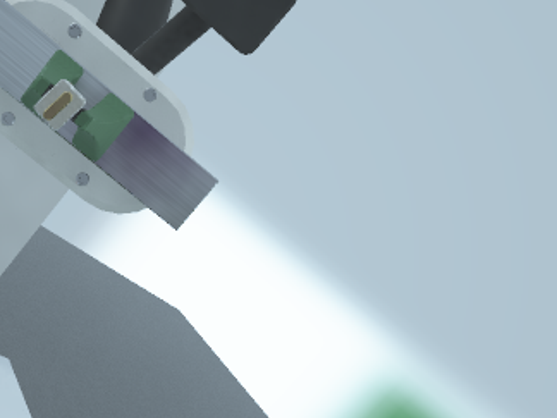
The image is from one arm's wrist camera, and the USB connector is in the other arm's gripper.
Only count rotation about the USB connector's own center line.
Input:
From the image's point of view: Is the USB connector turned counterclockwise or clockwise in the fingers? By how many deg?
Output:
Clockwise, 9°
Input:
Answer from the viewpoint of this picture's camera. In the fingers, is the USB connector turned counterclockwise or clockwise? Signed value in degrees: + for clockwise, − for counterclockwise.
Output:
9
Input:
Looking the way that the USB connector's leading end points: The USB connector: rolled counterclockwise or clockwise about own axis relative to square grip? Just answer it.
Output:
Counterclockwise
